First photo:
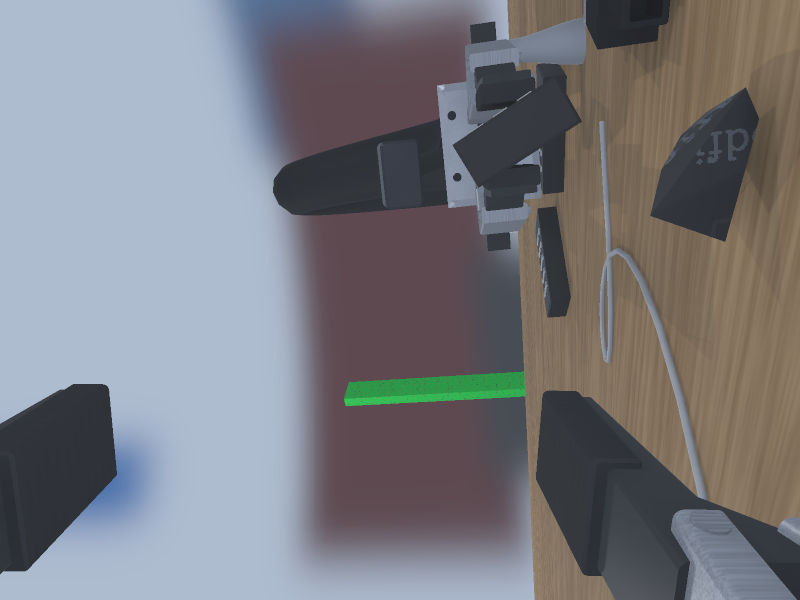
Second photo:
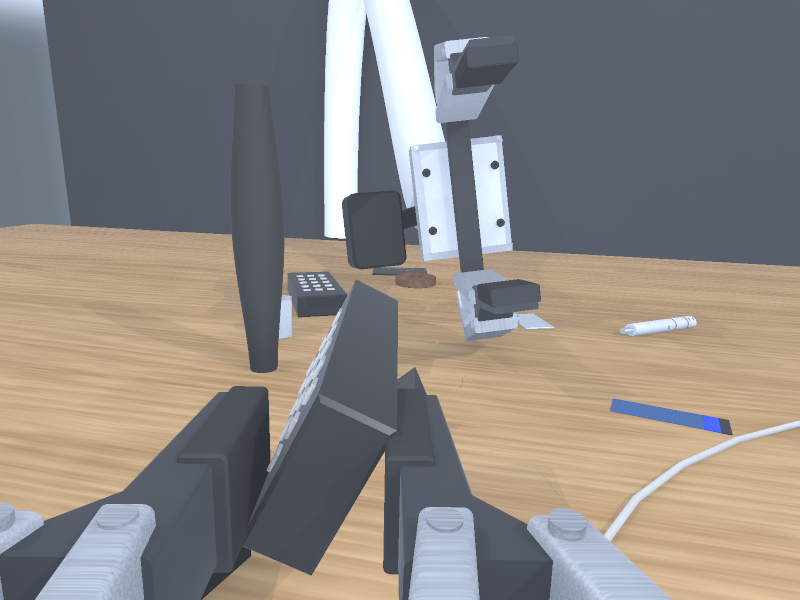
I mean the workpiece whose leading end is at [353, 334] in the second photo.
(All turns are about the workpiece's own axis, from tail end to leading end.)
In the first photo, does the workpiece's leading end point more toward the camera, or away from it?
toward
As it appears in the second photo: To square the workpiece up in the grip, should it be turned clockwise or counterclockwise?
counterclockwise
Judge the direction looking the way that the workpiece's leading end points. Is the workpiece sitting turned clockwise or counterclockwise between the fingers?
clockwise
